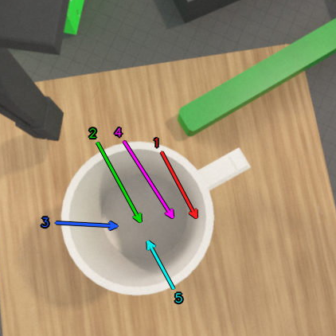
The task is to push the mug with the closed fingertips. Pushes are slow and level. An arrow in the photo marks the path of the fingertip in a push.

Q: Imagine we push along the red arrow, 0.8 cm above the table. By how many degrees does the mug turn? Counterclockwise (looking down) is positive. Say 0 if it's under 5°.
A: -38
